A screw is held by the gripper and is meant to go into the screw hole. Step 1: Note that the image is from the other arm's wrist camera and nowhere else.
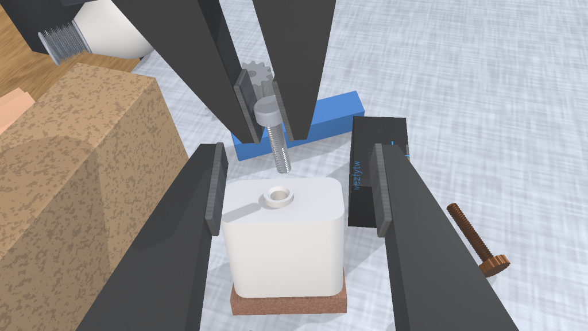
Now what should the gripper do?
Swing the screw's tail end 6.3 degrees to the right and 10.1 degrees further from the camera, pivoting on its tip. Shift the screw 3 mm to the left and 1 mm nearer to the camera. Then slide it straight in.
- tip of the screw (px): (284, 169)
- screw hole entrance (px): (278, 193)
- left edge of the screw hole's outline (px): (270, 193)
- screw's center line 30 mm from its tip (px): (270, 110)
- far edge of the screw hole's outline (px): (278, 188)
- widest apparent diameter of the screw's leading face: 14 px
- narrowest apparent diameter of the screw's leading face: 10 px
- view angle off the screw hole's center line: 52.3 degrees
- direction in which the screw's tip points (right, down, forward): [0.15, 0.70, 0.69]
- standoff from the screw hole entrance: 12 mm
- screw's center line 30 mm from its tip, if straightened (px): (278, 101)
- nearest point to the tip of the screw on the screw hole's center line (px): (276, 170)
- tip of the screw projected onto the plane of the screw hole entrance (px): (286, 191)
